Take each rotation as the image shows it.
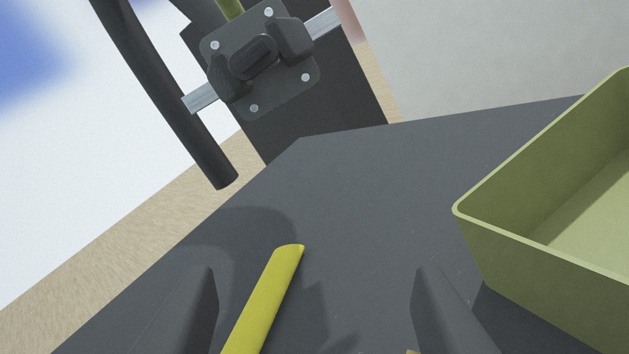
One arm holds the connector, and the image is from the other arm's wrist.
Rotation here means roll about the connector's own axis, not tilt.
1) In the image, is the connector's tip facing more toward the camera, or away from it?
Toward
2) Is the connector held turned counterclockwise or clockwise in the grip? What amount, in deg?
6° counterclockwise
